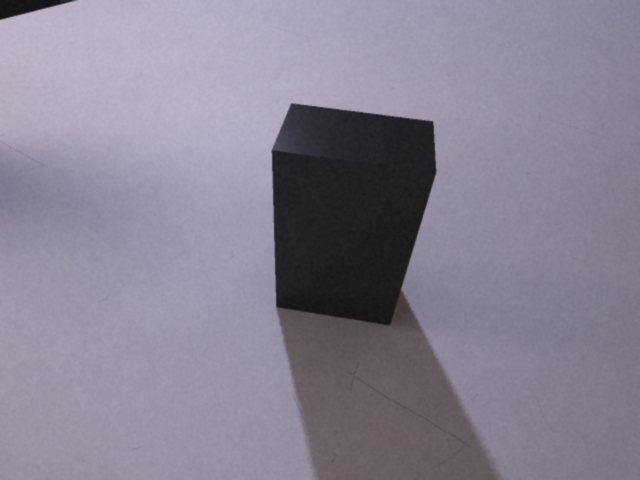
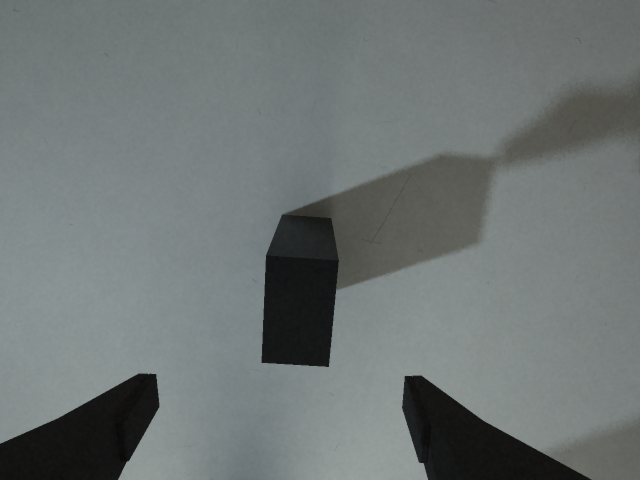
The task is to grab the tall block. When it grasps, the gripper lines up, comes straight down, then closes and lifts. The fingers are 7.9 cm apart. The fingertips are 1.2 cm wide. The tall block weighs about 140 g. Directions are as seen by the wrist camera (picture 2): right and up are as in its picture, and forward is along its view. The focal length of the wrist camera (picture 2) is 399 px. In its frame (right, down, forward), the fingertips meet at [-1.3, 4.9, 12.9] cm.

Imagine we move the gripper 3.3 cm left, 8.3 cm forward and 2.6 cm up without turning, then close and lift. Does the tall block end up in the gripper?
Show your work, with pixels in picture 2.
Open fingertips: [159, 281] and [308, 282]
Their height above the table: 5.5 cm
Way in: a finger hits the tall block at [307, 296].
Answer: No.

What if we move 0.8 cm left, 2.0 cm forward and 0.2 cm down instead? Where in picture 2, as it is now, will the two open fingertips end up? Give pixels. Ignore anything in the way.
[159, 375] and [371, 377]

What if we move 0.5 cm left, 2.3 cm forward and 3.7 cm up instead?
[171, 270] and [378, 272]

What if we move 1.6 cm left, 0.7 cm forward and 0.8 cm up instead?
[118, 357] and [351, 359]

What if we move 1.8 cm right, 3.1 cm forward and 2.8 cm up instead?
[234, 291] and [430, 293]

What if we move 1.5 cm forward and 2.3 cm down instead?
[175, 436] and [394, 438]

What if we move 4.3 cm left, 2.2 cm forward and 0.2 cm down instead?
[68, 372] and [277, 373]

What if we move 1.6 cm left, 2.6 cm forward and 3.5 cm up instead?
[144, 273] and [348, 275]

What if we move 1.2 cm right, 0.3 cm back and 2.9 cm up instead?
[194, 299] and [443, 302]
